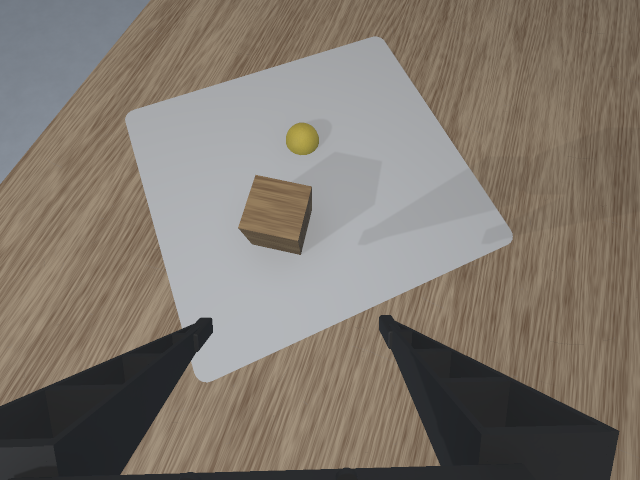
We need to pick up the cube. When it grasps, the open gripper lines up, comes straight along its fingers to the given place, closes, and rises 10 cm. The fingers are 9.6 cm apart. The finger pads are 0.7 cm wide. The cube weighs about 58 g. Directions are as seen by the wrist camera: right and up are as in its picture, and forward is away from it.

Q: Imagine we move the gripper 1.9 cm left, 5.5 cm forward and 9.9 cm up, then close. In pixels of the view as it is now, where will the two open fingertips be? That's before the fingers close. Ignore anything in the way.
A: (218, 176) and (339, 176)

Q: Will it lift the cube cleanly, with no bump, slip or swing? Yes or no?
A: No

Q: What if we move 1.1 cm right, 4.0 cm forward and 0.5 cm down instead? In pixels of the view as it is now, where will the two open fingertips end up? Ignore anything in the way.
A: (250, 313) and (380, 312)

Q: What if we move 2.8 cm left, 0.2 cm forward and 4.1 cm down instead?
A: (167, 393) and (331, 389)
